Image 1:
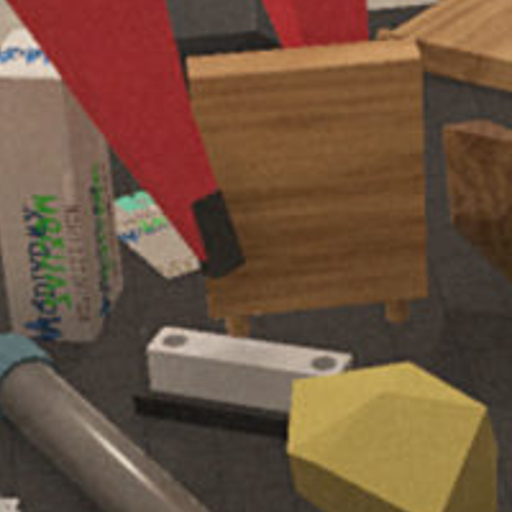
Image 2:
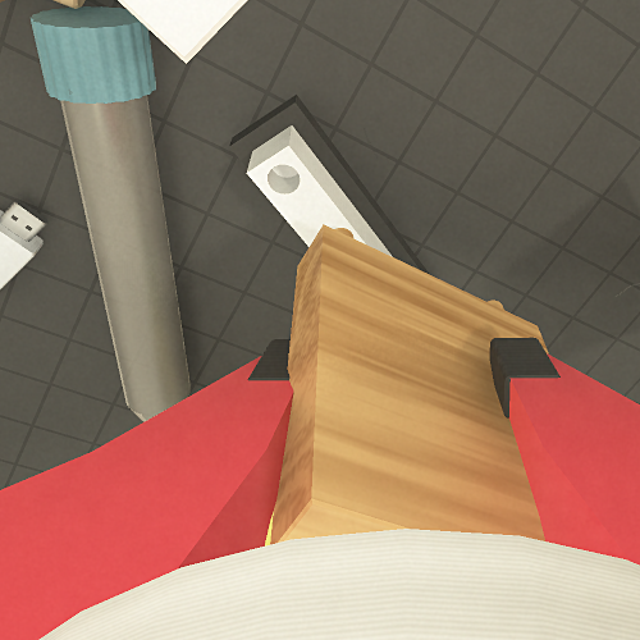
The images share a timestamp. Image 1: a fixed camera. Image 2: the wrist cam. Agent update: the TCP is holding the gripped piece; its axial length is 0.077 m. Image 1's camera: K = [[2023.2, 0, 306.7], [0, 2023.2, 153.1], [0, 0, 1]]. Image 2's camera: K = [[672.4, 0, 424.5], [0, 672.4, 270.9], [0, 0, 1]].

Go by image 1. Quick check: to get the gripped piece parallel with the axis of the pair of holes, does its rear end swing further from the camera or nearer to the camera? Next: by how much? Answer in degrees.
further, 1.5 deg
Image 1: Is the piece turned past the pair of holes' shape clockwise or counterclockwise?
counterclockwise
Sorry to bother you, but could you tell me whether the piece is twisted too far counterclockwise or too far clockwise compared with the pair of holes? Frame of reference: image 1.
Counterclockwise
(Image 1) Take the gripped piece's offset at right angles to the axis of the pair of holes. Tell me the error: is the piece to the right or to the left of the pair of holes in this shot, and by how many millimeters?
To the right, 18.4 millimeters
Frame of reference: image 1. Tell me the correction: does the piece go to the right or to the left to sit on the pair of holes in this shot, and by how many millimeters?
To the left, 18.4 millimeters
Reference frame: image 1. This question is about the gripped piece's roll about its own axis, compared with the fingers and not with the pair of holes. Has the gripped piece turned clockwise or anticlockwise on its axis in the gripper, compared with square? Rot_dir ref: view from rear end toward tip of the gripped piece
clockwise
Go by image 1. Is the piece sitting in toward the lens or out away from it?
out
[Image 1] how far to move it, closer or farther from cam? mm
closer, 5.0 mm
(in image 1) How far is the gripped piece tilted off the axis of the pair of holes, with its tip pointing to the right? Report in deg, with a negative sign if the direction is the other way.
-0.4
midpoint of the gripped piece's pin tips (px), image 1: (318,326)
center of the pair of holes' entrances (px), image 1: (248,351)
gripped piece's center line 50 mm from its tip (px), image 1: (308,155)
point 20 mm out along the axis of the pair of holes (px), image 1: (242,284)
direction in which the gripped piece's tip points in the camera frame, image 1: [0.05, 0.88, 0.47]
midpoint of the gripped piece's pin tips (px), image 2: (419,274)
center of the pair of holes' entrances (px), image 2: (339,248)
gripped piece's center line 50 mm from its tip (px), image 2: (448,435)
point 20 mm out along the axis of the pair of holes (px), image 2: (340,297)
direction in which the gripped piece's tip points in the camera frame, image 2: [-0.11, -0.54, 0.83]
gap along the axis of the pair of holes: 2.9 mm
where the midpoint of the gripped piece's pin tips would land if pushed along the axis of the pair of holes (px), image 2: (418,268)
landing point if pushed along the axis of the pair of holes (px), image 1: (318,336)
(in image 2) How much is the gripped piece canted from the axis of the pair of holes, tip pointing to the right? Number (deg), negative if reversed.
0.6
